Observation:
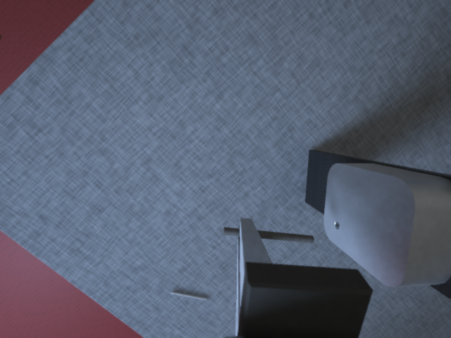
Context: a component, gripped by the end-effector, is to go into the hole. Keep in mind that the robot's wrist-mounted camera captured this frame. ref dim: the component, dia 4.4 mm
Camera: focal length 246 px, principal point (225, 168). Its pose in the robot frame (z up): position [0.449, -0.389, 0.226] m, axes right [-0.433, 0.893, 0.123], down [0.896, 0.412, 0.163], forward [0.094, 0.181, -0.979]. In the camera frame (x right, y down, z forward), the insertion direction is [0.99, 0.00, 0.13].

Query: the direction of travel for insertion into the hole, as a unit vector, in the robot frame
[-0.42, 0.91, 0.00]

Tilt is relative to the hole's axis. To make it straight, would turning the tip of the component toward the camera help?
No

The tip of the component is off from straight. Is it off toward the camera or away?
toward

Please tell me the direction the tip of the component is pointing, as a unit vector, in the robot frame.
[-0.34, 0.93, 0.12]

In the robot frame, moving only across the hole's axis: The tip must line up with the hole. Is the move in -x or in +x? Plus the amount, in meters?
0.0051 m -x

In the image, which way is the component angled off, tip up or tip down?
Tip down

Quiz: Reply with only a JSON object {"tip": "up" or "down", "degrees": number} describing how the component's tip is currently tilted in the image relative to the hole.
{"tip": "down", "degrees": 7}

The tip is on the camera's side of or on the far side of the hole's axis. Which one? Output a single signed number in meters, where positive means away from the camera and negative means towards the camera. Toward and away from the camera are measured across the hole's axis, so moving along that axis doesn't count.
-0.0037

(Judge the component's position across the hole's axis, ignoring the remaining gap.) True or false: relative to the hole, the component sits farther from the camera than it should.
False
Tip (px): (312, 239)
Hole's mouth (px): (337, 225)
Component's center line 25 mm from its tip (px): (270, 235)
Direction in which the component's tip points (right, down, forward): [0.99, 0.10, 0.02]
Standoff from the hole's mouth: 0.0185 m
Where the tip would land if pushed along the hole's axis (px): (342, 238)
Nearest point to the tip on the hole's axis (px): (308, 226)
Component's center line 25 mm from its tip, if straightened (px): (271, 240)
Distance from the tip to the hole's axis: 0.0087 m
